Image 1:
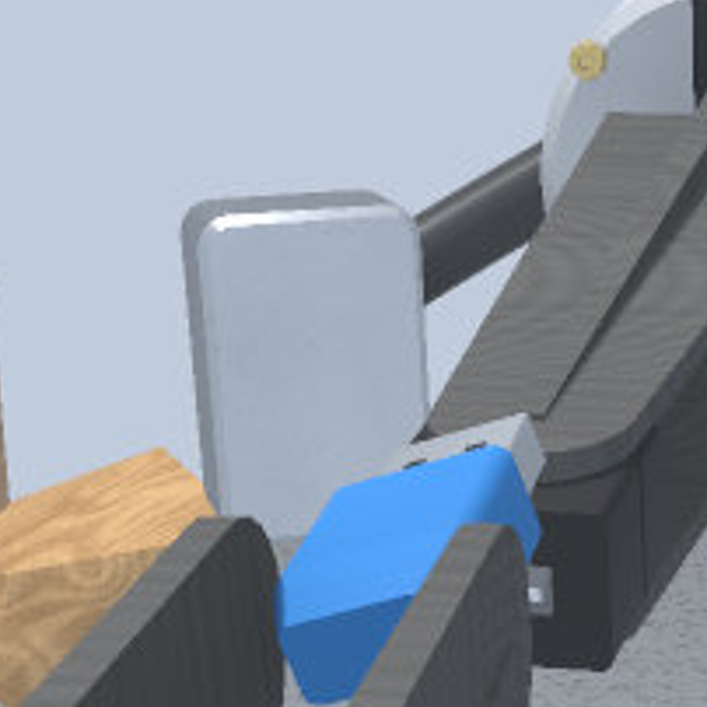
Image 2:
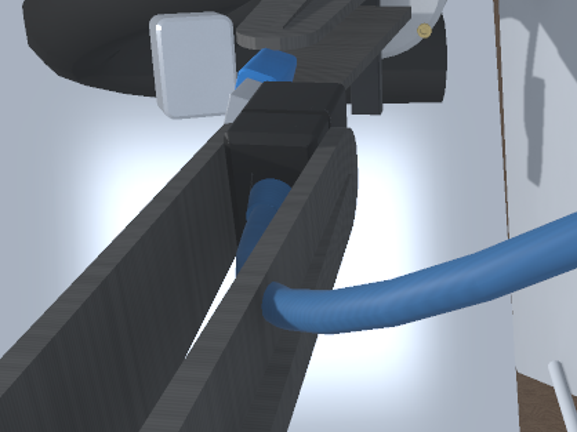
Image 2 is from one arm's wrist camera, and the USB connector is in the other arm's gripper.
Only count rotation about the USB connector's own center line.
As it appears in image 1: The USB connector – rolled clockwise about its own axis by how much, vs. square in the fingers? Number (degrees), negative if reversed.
-17.4
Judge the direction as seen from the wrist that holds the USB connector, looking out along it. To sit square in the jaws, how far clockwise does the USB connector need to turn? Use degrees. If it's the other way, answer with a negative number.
+17.4
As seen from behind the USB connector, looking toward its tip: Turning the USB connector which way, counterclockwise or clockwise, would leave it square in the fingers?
Clockwise
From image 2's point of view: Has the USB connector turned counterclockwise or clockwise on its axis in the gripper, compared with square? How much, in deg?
Clockwise, 17.4°
